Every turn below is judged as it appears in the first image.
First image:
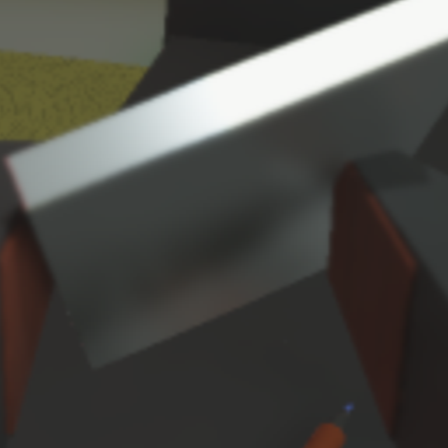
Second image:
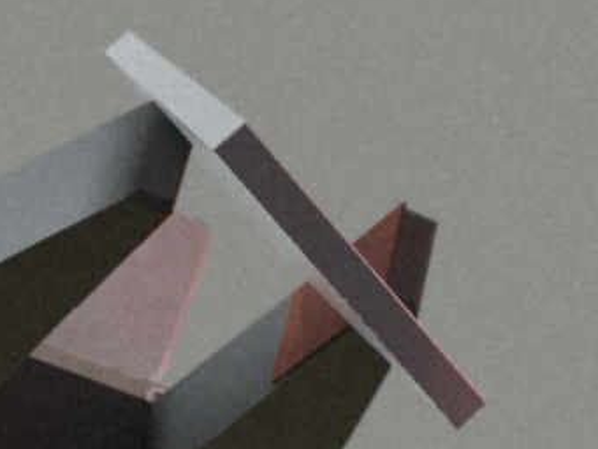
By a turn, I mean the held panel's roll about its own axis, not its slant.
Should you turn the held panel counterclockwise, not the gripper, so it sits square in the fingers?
No
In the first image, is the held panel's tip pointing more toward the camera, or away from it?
Away
